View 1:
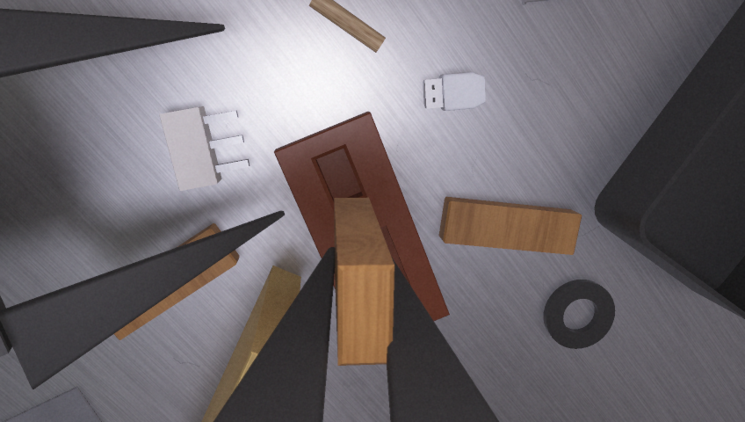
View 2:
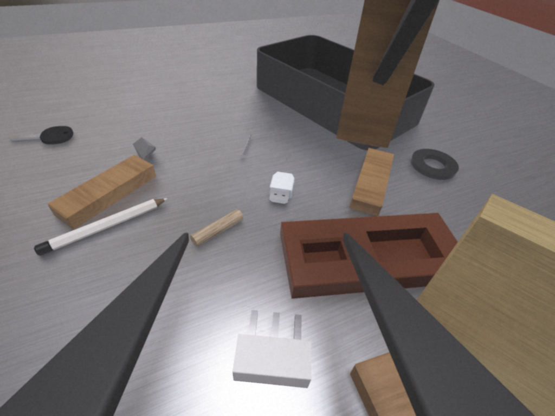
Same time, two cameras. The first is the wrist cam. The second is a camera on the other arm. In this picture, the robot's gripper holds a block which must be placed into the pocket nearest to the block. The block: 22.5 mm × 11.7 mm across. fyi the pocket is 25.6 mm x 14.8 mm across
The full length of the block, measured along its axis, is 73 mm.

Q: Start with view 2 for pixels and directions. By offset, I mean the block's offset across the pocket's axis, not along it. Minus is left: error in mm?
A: 3.6 mm
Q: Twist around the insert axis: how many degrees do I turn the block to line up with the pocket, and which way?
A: 22.5°, counterclockwise
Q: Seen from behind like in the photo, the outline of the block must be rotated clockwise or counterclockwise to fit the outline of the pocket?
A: counterclockwise
